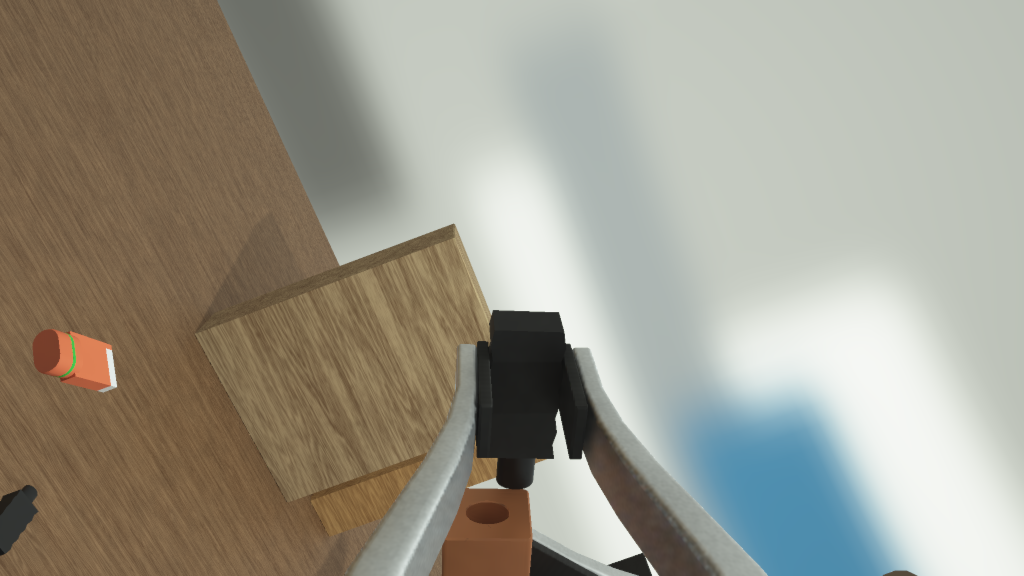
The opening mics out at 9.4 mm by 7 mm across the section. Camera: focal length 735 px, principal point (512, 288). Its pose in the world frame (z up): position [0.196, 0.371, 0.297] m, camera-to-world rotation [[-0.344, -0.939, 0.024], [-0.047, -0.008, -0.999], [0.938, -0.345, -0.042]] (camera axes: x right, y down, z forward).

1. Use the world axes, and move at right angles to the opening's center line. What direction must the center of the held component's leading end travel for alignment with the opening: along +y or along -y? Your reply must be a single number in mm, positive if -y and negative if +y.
-10.0
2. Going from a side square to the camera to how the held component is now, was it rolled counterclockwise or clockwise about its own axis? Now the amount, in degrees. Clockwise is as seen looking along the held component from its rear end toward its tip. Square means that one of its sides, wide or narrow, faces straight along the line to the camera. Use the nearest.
counterclockwise, 6.8°
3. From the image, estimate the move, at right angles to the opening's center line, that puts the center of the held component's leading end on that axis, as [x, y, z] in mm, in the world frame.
[-2.0, 10.0, -6.5]
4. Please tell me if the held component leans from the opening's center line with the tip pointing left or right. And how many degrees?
left, 0.9°
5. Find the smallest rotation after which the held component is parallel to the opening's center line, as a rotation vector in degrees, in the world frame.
[0, 1, 0]
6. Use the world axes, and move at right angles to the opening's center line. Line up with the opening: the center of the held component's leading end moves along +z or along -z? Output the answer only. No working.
-z
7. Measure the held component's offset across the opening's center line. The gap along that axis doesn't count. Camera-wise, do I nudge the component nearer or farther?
nearer
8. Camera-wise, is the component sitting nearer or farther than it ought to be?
farther
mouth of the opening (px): (487, 512)
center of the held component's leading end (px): (514, 481)
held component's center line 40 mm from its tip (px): (527, 327)
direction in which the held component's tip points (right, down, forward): [-0.07, 0.91, 0.41]
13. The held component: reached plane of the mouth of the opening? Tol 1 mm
yes
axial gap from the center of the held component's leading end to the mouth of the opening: 0.2 mm
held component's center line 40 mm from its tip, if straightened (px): (524, 327)
